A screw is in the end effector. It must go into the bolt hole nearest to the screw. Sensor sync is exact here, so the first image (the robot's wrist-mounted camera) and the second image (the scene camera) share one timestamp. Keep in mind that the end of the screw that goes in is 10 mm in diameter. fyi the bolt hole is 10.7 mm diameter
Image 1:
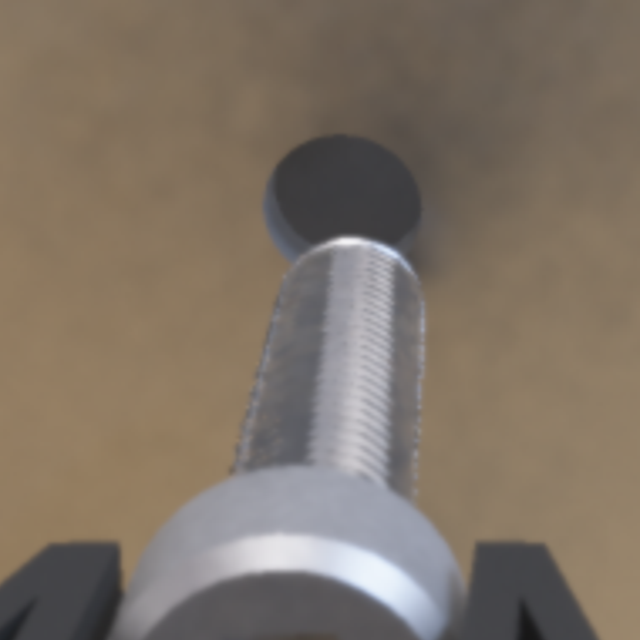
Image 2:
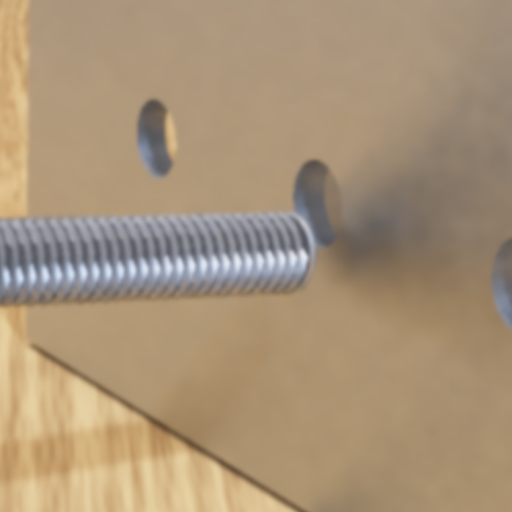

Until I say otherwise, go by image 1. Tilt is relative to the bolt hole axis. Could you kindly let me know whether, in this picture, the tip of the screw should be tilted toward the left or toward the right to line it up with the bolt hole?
The tip should be tilted toward the right.
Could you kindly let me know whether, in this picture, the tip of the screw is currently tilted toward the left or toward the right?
The tip is tilted toward the left.
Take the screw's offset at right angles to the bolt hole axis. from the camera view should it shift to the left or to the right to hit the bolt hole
to the left
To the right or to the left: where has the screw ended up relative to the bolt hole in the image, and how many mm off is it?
To the right, 3 mm
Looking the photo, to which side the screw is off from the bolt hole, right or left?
Right
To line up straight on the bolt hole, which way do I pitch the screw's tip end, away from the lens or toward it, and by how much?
Toward the lens, 7°
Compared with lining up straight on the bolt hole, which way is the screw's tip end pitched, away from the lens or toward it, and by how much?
Away from the lens, 7°
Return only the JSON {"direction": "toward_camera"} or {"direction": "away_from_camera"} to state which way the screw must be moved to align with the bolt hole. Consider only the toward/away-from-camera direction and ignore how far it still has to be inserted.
{"direction": "toward_camera"}
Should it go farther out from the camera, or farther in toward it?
Farther in toward the camera, 5 mm.
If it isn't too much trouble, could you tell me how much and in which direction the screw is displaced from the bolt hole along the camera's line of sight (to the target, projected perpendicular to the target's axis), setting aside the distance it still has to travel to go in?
5 mm away from the camera
